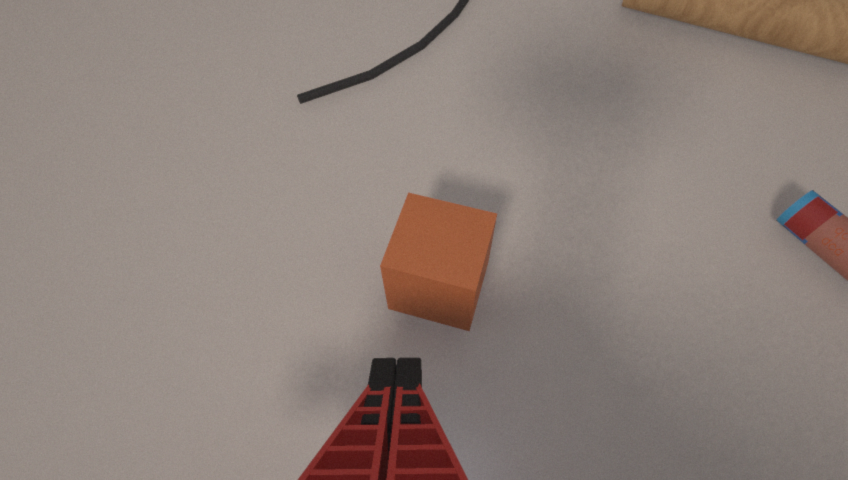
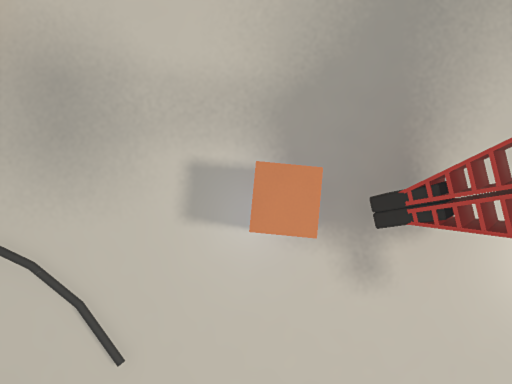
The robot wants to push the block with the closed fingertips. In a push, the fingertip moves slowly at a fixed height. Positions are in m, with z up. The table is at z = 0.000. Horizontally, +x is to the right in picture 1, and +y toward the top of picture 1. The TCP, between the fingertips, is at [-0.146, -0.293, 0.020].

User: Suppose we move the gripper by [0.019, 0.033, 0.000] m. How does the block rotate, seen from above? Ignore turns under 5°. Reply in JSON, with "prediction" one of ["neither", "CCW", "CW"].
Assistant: {"prediction": "CCW"}

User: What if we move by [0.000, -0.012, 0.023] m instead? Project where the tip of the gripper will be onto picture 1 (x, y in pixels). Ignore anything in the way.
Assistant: [391, 411]

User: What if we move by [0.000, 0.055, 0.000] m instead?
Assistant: [401, 230]

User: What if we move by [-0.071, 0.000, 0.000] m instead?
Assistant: [159, 388]

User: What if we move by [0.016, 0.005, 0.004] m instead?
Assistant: [452, 366]
